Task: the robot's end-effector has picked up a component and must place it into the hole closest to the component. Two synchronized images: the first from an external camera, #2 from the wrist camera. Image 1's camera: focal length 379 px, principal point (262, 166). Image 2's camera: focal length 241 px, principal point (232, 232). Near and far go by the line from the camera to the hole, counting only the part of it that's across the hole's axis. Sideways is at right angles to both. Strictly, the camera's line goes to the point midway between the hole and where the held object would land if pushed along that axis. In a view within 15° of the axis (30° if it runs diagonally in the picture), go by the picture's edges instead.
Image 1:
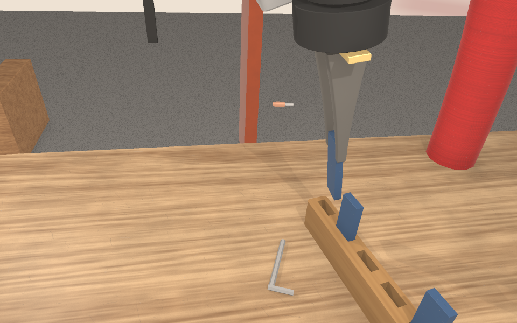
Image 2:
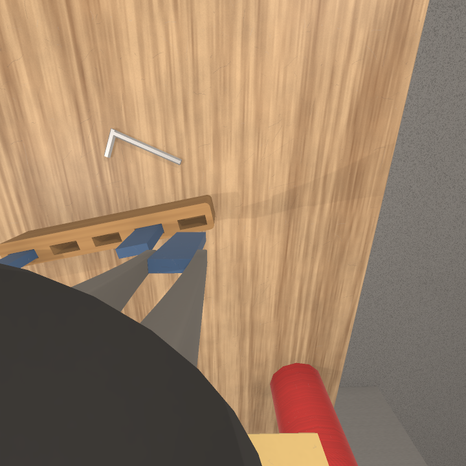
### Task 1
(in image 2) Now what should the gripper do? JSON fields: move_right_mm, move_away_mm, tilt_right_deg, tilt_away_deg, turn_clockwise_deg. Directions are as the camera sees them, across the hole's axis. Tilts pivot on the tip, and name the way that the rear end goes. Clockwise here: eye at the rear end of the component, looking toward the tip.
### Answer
{"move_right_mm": -3.7, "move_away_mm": -5.5, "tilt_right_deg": 5, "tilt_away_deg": 8, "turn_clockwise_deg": -11}

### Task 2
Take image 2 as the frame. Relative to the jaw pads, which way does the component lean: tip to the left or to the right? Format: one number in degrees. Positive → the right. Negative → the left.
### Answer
0.0
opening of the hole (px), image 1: (326, 207)
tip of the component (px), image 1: (334, 192)
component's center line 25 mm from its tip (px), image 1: (334, 176)
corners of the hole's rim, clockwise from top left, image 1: (317, 201), (324, 199), (335, 213), (328, 215)
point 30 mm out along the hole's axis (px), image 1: (330, 188)
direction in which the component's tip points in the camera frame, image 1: [0.09, 0.77, 0.63]
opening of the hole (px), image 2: (192, 222)
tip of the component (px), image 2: (191, 236)
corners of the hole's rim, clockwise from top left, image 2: (177, 220), (204, 214), (207, 224), (180, 230)
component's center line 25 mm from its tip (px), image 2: (186, 243)
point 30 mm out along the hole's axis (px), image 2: (188, 233)
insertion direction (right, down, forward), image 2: [-0.04, -0.35, 0.94]
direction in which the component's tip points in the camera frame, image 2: [-0.01, -0.20, 0.98]
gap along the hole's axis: 22 mm
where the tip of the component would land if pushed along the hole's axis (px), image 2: (194, 228)
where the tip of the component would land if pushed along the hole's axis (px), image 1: (331, 206)

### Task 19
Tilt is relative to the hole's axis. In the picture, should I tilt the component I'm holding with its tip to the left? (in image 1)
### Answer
Yes

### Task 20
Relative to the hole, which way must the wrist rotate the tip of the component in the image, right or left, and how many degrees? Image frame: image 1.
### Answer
Left, 7.3 degrees
